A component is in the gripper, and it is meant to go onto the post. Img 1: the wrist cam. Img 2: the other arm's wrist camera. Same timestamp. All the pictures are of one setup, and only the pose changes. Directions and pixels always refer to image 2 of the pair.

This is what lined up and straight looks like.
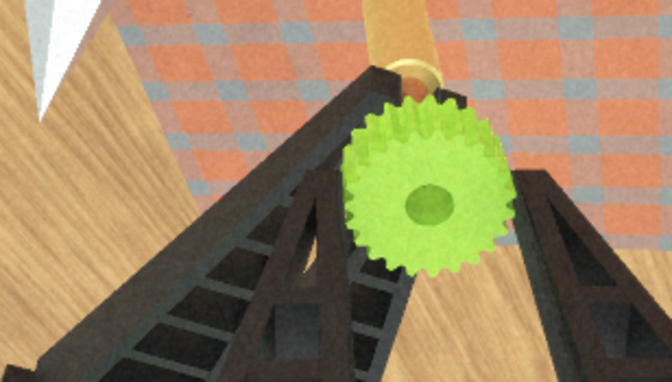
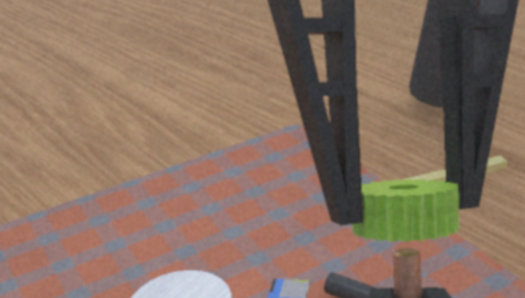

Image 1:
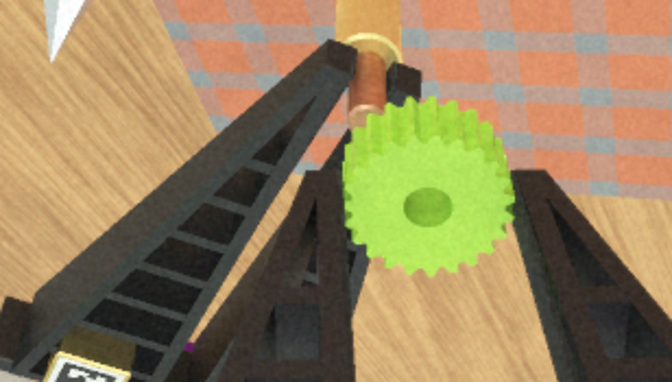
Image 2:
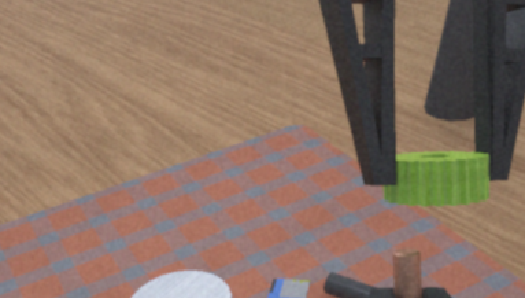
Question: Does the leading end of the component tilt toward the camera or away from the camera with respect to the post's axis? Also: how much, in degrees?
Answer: 1° toward
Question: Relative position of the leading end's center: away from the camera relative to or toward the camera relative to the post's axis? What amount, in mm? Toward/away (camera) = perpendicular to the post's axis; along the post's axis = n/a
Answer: 4.6 mm away
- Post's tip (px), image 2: (406, 250)
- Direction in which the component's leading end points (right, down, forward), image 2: [0.04, 1.00, 0.07]
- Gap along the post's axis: 11.2 mm

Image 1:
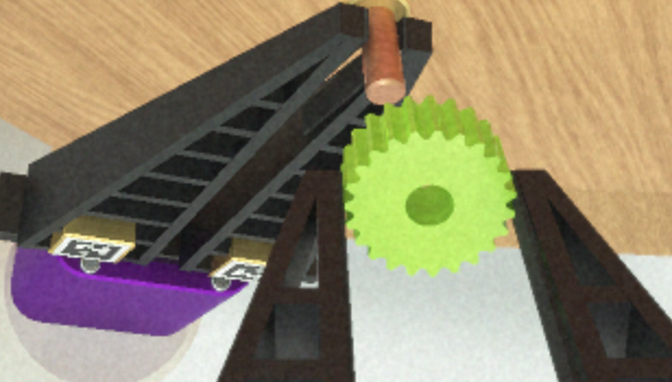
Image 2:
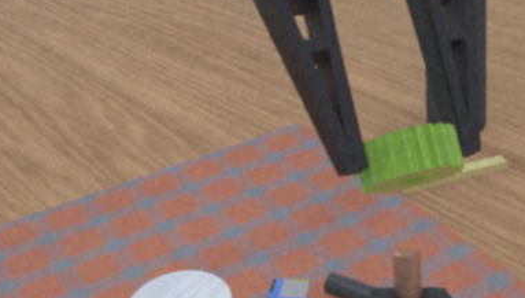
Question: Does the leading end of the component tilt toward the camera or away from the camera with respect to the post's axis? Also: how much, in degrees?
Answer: 17° toward
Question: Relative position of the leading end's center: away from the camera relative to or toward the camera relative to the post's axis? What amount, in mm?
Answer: 3.7 mm away
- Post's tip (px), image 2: (406, 250)
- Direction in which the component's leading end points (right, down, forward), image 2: [0.22, 0.95, -0.22]
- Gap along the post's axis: 15.7 mm

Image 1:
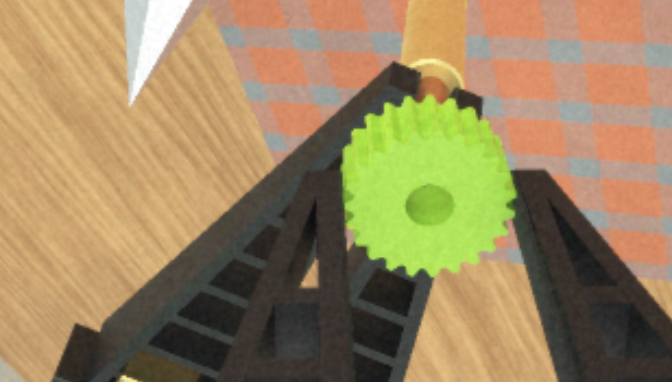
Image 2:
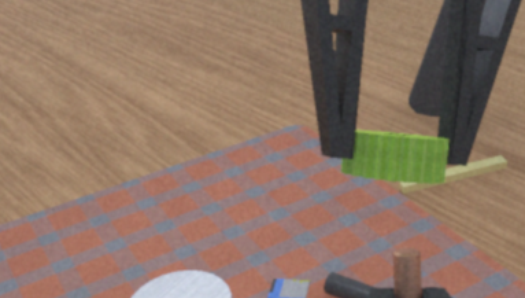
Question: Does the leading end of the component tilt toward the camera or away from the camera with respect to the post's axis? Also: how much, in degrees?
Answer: 3° toward
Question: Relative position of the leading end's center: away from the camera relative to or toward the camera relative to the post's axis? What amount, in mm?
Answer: 4.8 mm away
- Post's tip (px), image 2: (406, 250)
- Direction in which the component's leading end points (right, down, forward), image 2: [-0.09, 0.99, 0.06]
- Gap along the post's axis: 16.7 mm

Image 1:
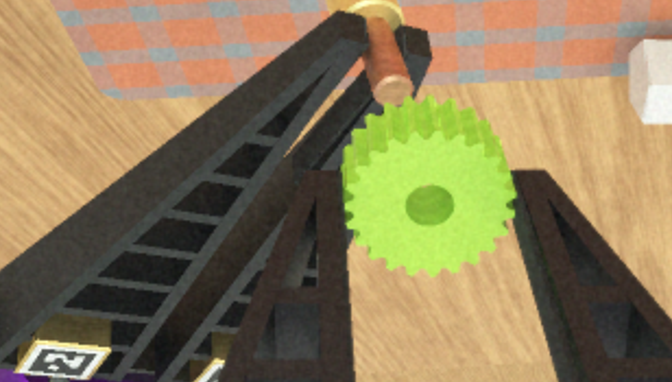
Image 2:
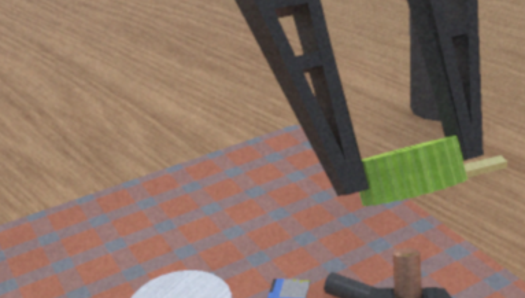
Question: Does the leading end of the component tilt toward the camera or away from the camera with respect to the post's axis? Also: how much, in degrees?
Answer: 4° toward
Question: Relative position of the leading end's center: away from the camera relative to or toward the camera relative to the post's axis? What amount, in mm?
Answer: 1.9 mm toward
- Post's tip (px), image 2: (406, 250)
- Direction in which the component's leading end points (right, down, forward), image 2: [0.25, 0.97, 0.00]
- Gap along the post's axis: 13.9 mm
